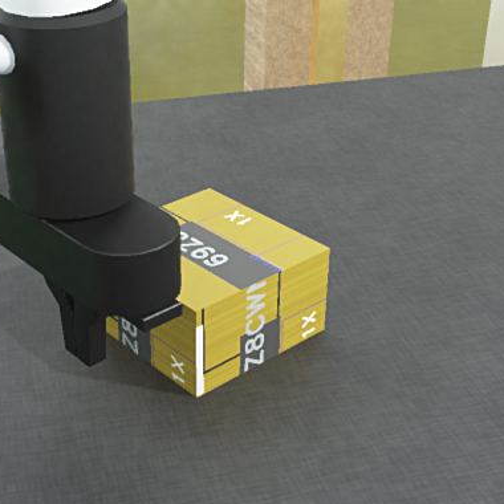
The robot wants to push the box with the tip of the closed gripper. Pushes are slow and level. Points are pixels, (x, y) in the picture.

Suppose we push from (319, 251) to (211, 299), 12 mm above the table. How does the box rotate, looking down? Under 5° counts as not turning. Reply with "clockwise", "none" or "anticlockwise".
none
